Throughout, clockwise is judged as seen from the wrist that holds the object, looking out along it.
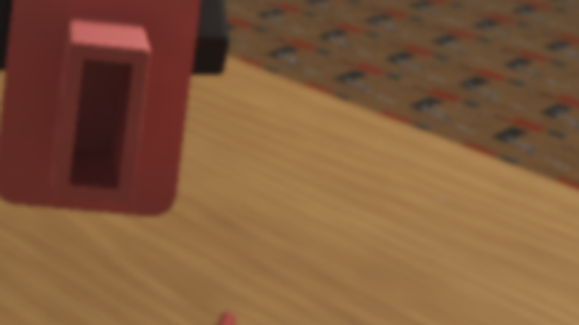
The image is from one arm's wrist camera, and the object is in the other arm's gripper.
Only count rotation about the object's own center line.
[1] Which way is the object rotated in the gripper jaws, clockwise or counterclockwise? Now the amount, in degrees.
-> counterclockwise, 4.6°
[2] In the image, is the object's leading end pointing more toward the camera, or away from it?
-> toward
